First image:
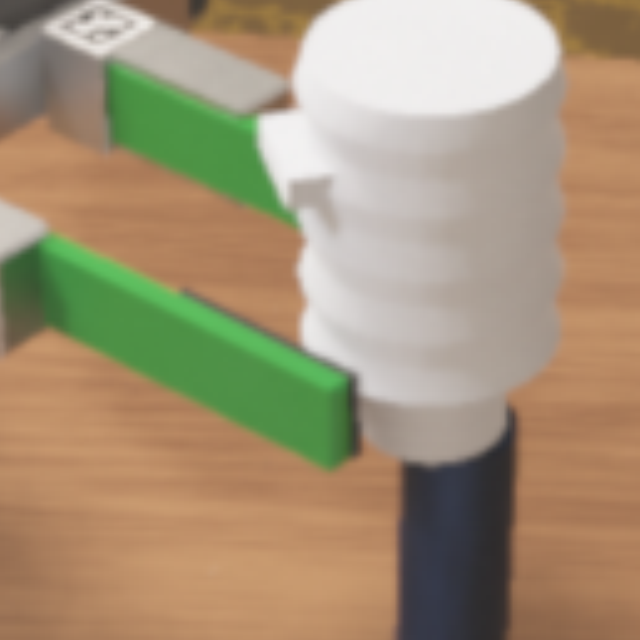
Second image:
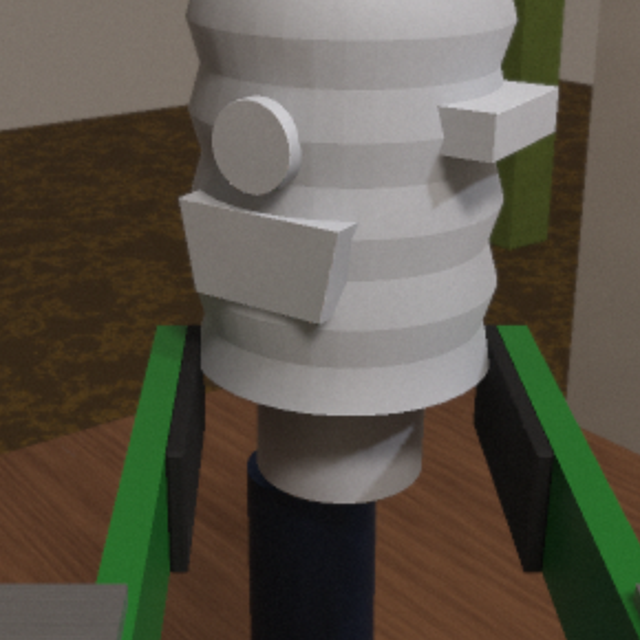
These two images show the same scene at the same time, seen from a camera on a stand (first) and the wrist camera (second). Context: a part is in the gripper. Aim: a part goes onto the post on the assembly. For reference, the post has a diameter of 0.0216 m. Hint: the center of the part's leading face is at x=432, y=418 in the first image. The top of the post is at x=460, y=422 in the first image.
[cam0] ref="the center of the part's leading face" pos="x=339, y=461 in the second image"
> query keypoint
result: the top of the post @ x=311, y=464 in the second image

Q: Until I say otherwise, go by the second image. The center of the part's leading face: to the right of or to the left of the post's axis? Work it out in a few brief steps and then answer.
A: Lower end at x=339, y=461, post at x=311, y=464
Gap along the axis ≈ 2.1 mm
Pushed straight on, it lands at x=339, y=472
Its miss has a component of 27.3 px to the right
Scale that way ≈ 6.11 px/mm
Offset = 27.3 / 6.11 = 4.5 mm
So: right
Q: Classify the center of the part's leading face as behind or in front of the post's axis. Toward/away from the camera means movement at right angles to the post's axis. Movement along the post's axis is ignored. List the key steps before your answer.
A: The second image: lower end at x=339, y=461, post at x=311, y=464
The first image: lower end at x=432, y=418, post at x=460, y=422
Let g be the gap along the axis, d the offset away from the second image's camera, and s the offset to the right in the second image
s ≈ 4.5 mm
In the second image it looks 0.6 mm out along the axis: 0.88 g + 0.48 d - 0.01 s = 0.6
In the first image it looks 0.6 mm out along the axis: 0.79 g - 0.4 d - 0.46 s = 0.6
Solving: g = 2.1 mm, d = -2.5 mm
So: in front
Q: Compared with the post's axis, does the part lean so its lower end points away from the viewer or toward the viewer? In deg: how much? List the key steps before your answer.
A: If it were straight, the part would be seen about 62° from end-on
It's seen about 60° from end-on
Its rear end leans 62 - 60 = 2° toward the viewer, so its lower end points away from the viewer
So: away, 2°
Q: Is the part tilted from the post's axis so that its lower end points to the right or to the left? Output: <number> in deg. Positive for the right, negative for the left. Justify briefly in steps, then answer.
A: Lower end at x=339, y=461
50 mm back along its center line: x=346, y=162
If it were straight, that would be at x=341, y=160
The difference has a component of 4.4 px to the right
At about 6.84 px/mm, that's 4.4 / 6.84 = 0.6 mm
Its rear end leans asin(0.6 / 50) = 1° that way, so its lower end points to the left
So: -1
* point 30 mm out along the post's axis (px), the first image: x=465, y=287
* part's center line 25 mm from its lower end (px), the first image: x=432, y=305
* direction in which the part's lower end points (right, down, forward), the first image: [-0.04, 0.84, 0.55]
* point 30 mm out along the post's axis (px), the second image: x=311, y=294
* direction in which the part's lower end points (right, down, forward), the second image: [0.00, 0.93, 0.37]
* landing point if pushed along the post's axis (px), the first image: x=432, y=427
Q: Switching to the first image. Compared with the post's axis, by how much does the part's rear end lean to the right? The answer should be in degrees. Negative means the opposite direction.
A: -2
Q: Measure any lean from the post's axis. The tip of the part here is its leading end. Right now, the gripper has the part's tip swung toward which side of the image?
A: Right
